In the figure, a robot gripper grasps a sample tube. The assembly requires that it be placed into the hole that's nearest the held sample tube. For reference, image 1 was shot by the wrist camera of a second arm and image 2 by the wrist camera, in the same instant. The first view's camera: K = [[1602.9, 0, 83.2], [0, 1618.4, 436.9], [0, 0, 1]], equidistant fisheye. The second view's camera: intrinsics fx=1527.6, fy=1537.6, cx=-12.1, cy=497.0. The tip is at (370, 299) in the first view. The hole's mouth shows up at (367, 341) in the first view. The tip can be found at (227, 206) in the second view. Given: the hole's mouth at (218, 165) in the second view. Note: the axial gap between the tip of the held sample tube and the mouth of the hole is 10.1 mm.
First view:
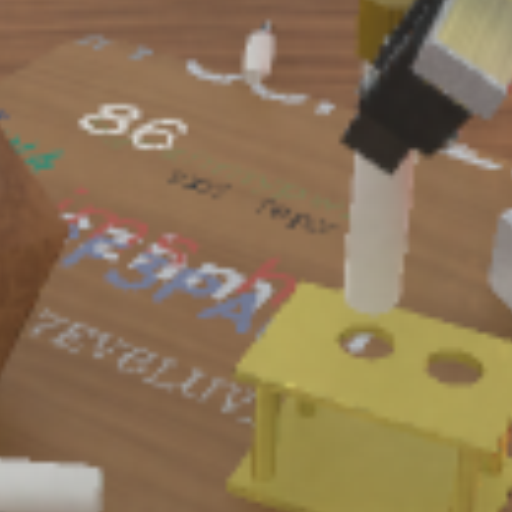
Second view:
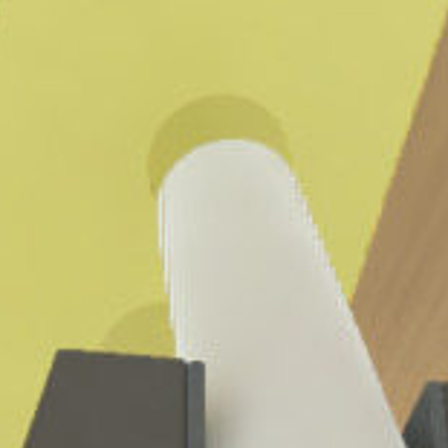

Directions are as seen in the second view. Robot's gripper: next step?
It's lined up and straight, so slide it straight in.
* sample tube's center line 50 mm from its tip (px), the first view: (393, 67)
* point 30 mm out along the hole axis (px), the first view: (381, 211)
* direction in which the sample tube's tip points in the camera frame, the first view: [0.02, 0.78, 0.63]
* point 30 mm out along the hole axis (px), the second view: (259, 314)
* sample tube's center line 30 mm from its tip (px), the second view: (275, 379)
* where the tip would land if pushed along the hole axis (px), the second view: (215, 163)
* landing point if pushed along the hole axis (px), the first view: (366, 342)
